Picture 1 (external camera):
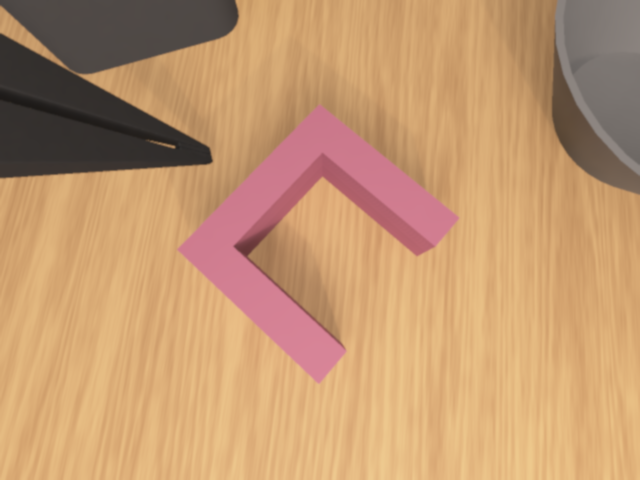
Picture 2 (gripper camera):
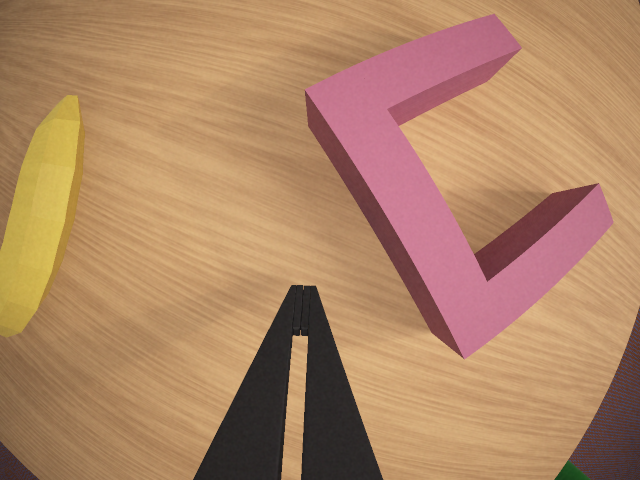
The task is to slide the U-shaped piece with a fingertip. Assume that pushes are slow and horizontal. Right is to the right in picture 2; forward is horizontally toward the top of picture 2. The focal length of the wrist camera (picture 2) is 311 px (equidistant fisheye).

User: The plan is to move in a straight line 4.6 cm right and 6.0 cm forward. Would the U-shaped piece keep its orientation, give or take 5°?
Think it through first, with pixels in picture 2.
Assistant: The push goes from [303, 288] to [427, 126].
In picture 2, it goes mostly up.
The center of mass is at [459, 179]. Projected to the push's height, it's at [452, 182].
The push's line passes left of the center of mass.
Pushing up, left of the center of mass, turns it clockwise.
Answer: No
